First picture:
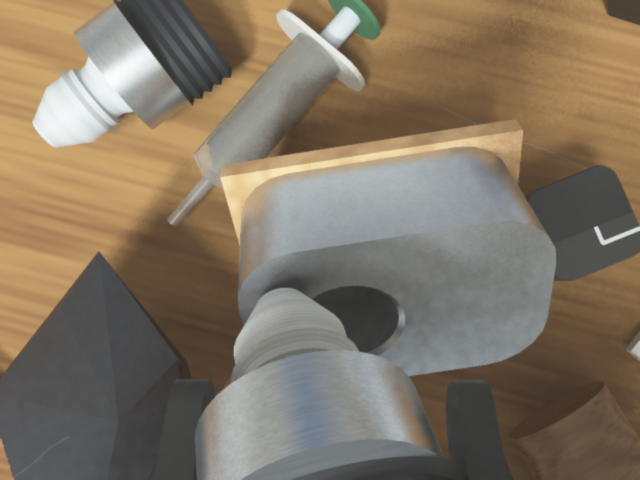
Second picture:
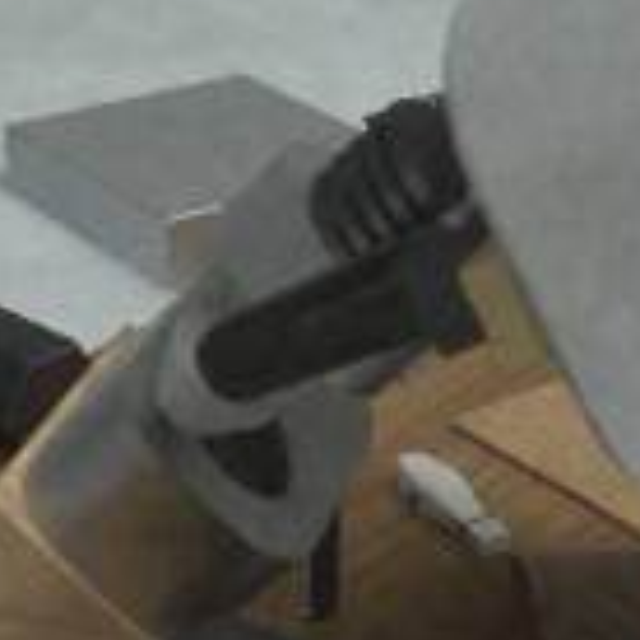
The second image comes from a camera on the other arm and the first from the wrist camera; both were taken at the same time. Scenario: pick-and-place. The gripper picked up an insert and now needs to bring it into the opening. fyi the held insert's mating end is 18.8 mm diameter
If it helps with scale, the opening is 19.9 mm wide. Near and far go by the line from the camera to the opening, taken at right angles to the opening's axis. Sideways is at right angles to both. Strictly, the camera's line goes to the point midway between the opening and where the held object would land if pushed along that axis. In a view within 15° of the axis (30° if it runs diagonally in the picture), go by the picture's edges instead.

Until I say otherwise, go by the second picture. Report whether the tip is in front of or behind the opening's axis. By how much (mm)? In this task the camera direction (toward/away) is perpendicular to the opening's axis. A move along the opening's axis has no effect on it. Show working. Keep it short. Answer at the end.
The second picture: tip at [181, 410], opening at [245, 439]
The first picture: tip at [281, 306], opening at [349, 326]
Let g be the gap along the axis, d the offset away from the second picture's camera, and s the offset downward in the second picture
s ≈ -9.3 mm
In the second picture it looks -4.4 mm out along the axis: 0.85 g + 0.53 d + 0.01 s = -4.4
In the first picture it looks -11.3 mm across the axis (right is positive): 0.99 d - 0.14 s = -11.3
Solving: g = 2.9 mm, d = -12.7 mm
=> in front, 12.7 mm
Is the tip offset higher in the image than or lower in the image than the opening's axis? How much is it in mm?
higher, 9.3 mm
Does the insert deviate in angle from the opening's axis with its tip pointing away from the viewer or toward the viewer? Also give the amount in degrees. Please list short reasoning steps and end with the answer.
If it were straight, the insert would be seen about 57° from end-on
It's seen about 65° from end-on
Its back end leans 65 - 57 = 8° away from the viewer, so its tip points toward the viewer
=> toward, 8°
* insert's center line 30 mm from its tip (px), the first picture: [316, 456]
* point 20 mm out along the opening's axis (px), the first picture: [363, 415]
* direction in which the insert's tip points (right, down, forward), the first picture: [-0.21, -0.62, 0.76]
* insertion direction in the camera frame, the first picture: [-0.08, -0.63, 0.78]
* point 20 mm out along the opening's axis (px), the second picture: [333, 361]
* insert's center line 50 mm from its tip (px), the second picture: [433, 182]
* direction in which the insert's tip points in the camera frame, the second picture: [-0.72, 0.55, 0.42]
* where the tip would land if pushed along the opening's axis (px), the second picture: [168, 422]
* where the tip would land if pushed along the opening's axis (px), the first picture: [281, 295]
